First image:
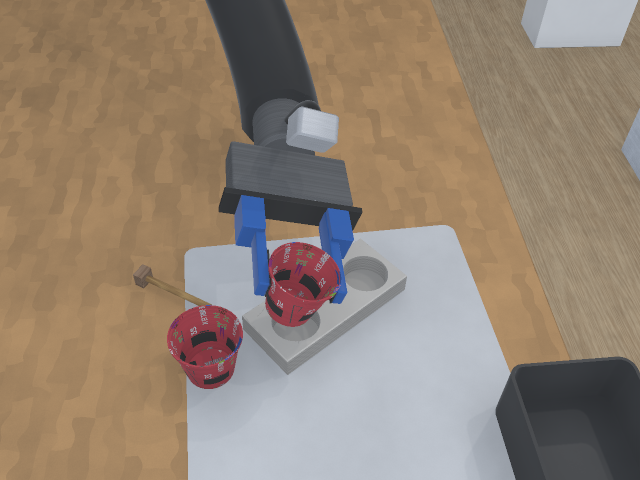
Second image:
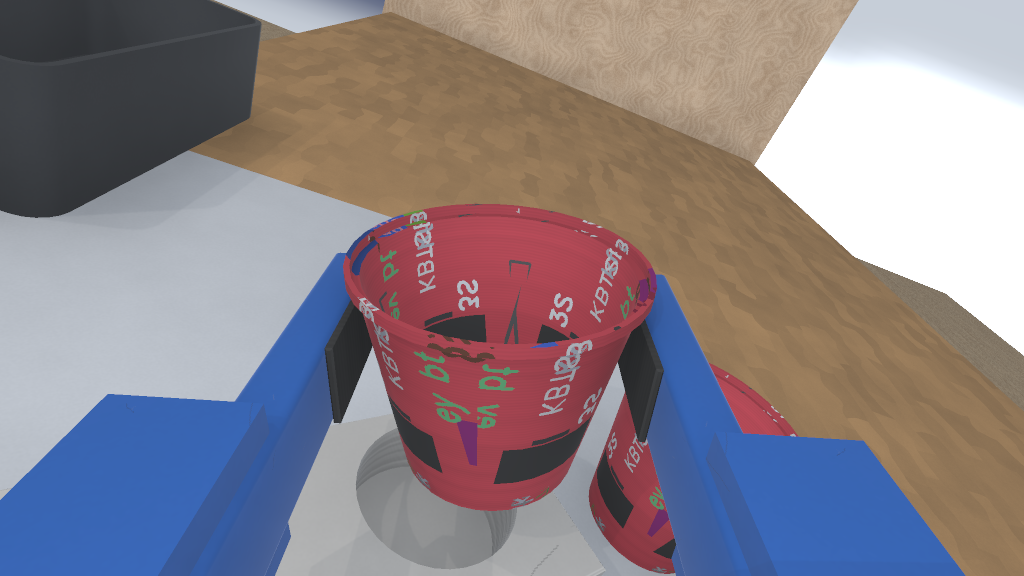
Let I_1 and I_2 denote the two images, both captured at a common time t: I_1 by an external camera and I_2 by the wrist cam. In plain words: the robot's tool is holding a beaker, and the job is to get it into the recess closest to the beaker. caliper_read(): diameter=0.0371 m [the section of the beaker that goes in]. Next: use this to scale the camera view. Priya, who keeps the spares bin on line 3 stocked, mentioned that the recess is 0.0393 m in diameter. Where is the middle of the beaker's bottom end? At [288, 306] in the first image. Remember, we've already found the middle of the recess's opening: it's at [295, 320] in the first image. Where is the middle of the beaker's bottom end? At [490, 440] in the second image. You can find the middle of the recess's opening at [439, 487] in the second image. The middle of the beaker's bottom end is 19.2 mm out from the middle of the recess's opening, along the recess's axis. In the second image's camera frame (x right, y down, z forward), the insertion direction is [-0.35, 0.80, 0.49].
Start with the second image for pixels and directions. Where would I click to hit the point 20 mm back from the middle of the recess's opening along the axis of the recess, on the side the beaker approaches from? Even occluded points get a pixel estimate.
[466, 431]
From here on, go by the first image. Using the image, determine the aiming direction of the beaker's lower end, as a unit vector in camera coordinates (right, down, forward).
[-0.31, 0.65, 0.69]
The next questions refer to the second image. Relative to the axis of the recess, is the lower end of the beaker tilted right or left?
right
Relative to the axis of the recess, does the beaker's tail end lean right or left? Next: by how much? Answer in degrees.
left, 17 degrees
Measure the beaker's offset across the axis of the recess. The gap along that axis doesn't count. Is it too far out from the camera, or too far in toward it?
Too far out from the camera, 1.8 mm.
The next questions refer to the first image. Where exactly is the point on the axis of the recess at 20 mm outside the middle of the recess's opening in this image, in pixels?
[295, 305]
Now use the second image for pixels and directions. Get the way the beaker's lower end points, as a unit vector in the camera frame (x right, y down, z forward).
[-0.07, 0.87, 0.49]
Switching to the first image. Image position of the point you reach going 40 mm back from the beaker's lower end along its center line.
[303, 275]
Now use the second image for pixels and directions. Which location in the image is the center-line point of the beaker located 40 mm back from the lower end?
[500, 283]
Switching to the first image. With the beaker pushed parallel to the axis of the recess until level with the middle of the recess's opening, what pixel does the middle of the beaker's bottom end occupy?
[288, 321]
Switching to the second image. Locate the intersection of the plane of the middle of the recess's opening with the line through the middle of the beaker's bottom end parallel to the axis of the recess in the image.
[463, 492]
